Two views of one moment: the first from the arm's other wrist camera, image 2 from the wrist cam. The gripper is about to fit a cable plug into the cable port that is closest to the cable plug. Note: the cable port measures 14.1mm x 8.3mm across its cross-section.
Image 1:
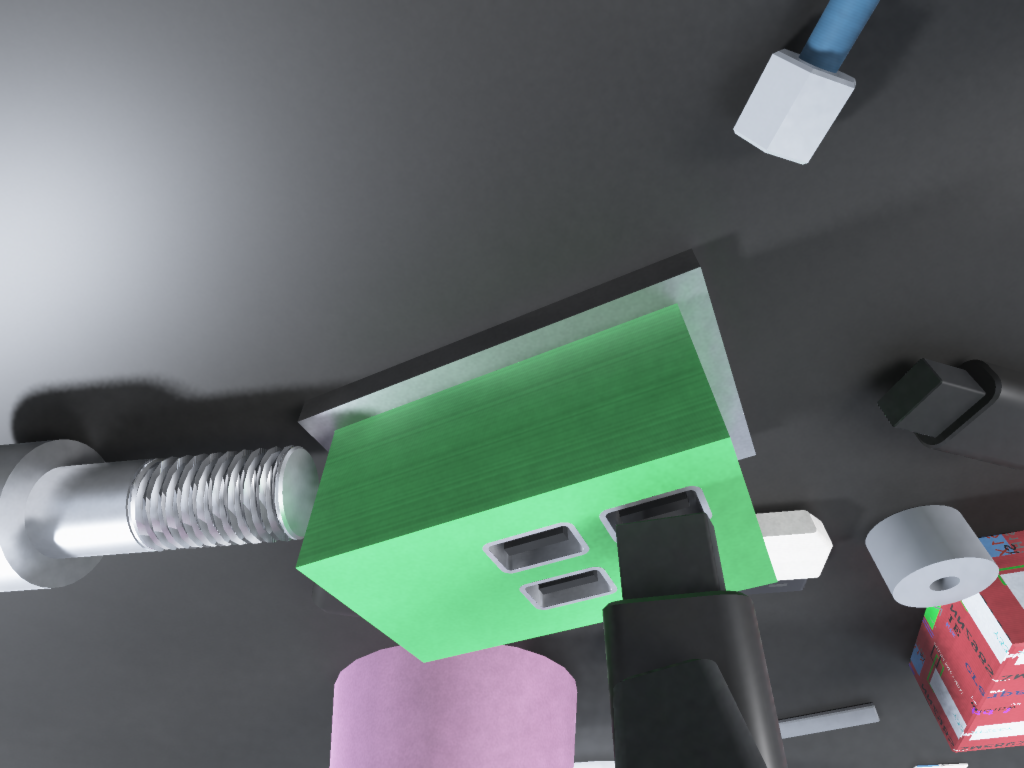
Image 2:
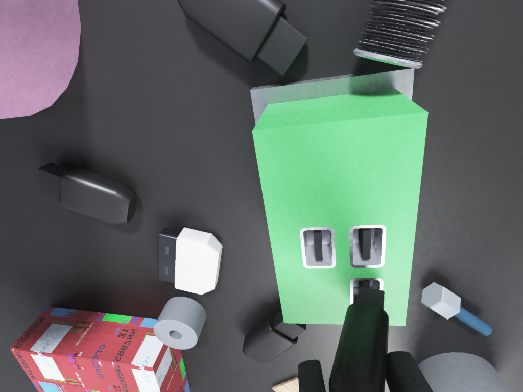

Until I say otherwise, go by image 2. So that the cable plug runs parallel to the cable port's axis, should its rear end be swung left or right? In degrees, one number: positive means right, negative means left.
14
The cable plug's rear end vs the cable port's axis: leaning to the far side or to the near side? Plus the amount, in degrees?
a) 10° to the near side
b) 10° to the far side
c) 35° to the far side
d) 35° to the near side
a
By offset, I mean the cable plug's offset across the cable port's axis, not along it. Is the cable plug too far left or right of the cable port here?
right
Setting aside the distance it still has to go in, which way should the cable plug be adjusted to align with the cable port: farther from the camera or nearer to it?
Nearer
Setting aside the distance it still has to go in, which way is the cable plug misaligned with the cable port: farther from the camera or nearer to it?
Farther
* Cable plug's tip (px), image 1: (664, 525)
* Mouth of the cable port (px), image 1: (655, 516)
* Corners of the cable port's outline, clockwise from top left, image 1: (603, 513), (694, 488), (706, 518), (620, 541)
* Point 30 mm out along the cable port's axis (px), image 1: (705, 729)
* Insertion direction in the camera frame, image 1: [-0.01, -0.67, 0.75]
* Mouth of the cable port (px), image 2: (366, 296)
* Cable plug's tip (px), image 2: (371, 305)
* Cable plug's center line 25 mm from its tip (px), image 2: (361, 370)
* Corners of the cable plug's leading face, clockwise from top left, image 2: (359, 286), (384, 290), (383, 324), (359, 318)
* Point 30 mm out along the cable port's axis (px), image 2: (385, 390)
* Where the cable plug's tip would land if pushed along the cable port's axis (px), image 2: (370, 298)
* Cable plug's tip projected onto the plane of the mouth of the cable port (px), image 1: (660, 510)
